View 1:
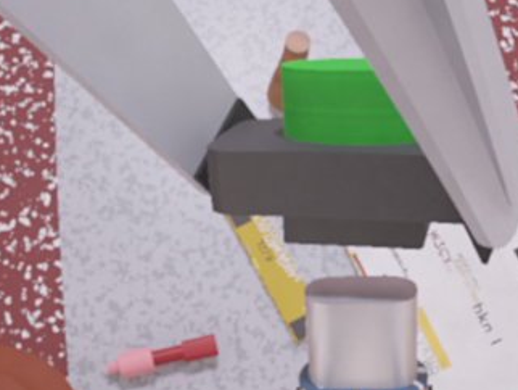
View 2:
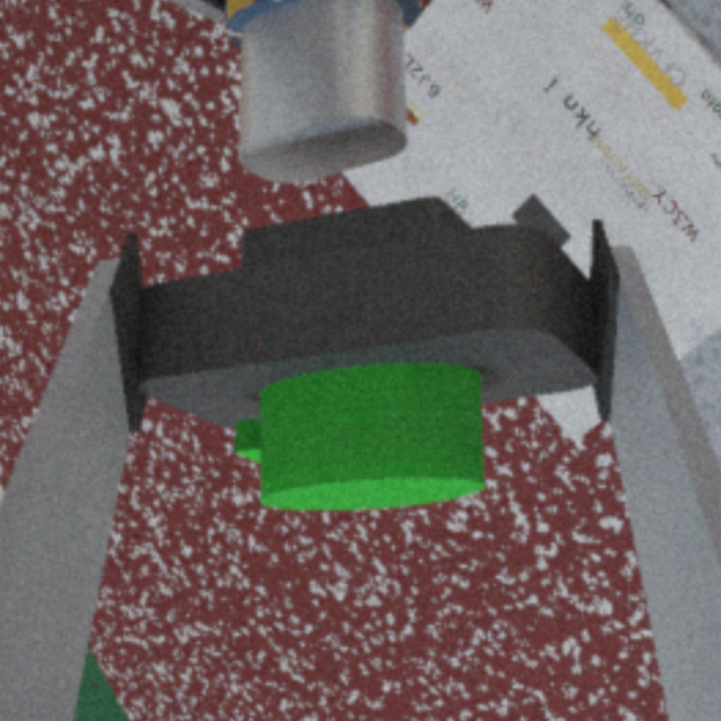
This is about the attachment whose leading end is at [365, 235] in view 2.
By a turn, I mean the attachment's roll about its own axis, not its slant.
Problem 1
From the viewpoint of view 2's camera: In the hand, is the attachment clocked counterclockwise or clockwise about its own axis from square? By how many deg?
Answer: counterclockwise, 22.3°
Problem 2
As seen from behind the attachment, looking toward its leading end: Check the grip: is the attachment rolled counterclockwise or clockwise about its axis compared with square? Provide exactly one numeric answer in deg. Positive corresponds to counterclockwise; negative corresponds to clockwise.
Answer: +22.3
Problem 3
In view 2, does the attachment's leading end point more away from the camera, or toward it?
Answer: away
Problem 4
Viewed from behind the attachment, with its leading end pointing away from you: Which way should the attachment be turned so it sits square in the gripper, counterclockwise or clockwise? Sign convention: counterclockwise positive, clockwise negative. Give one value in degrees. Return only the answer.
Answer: -22.3
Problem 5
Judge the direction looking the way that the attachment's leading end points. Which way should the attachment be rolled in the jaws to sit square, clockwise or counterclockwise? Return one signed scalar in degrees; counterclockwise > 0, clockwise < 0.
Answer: -22.3
